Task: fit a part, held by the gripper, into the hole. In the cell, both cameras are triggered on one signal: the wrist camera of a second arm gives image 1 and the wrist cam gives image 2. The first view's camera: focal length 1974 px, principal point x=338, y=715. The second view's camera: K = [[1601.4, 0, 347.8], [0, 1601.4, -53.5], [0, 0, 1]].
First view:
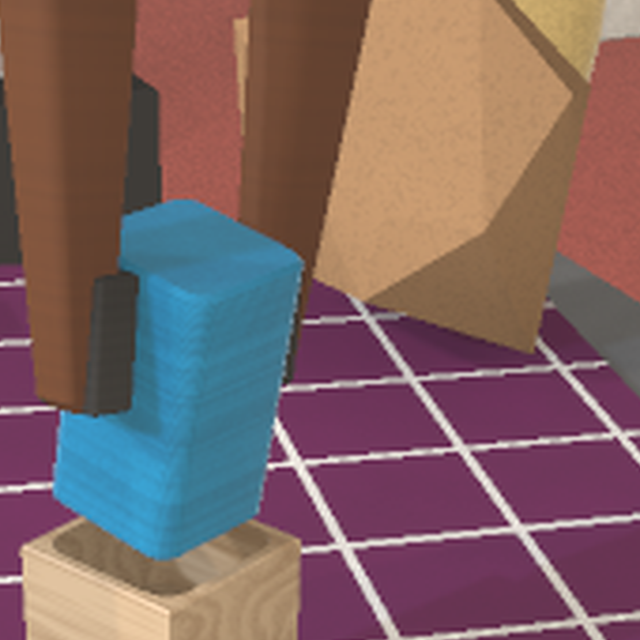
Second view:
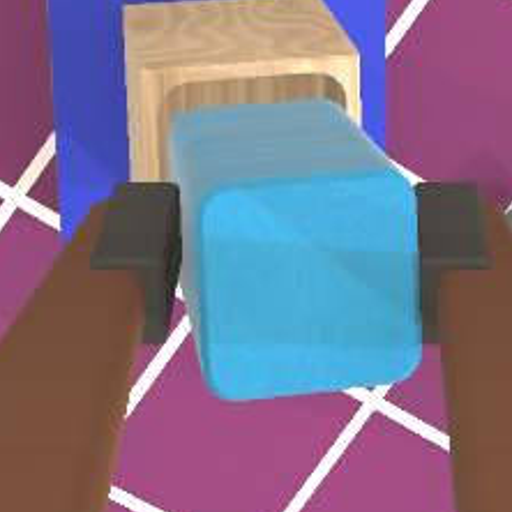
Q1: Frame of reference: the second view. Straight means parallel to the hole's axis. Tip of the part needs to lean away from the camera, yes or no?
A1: No
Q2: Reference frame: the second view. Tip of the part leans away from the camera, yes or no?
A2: Yes
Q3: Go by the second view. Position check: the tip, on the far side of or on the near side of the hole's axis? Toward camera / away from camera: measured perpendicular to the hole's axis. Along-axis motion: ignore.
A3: far side
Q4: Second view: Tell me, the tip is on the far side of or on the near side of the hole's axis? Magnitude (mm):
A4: far side, 0.9 mm
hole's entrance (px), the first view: x=162, y=541
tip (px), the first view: x=156, y=504
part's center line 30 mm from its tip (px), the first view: x=187, y=287
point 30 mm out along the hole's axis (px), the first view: x=159, y=317
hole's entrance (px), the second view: x=254, y=167
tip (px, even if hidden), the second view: x=261, y=191
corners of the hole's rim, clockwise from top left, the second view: x=155, y=84, x=346, y=69, x=348, y=245, x=163, y=264
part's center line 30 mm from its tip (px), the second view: x=302, y=269
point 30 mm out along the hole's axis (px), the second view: x=302, y=283
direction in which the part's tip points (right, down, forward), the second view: [-0.18, -0.09, 0.98]
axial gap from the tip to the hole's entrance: 4.8 mm
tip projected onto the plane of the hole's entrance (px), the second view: x=254, y=174
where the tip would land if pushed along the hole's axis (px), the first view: x=156, y=538
